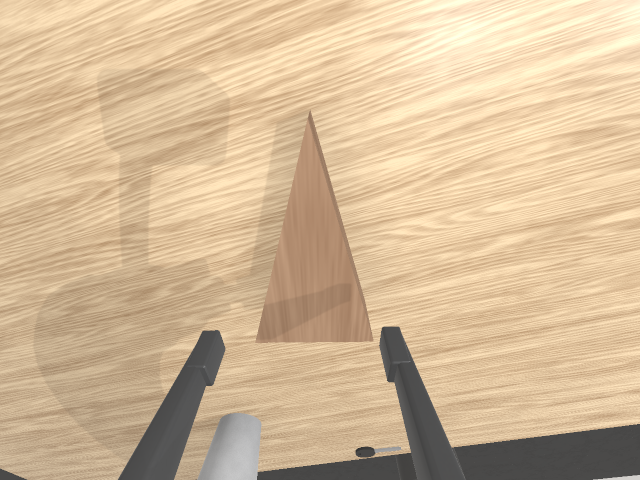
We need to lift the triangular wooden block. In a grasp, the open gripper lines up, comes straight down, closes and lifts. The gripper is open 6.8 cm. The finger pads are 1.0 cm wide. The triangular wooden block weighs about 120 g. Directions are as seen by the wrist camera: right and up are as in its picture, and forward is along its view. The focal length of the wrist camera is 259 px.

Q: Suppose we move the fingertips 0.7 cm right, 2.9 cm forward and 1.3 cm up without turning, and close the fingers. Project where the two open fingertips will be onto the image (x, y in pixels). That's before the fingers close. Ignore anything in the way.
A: (255, 296) and (380, 293)

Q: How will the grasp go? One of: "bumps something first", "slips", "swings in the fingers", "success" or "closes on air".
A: closes on air

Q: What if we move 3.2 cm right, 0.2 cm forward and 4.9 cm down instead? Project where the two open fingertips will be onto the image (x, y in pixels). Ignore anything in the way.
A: (298, 449) and (453, 447)

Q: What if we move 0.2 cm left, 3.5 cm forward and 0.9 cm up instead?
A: (242, 300) and (362, 297)
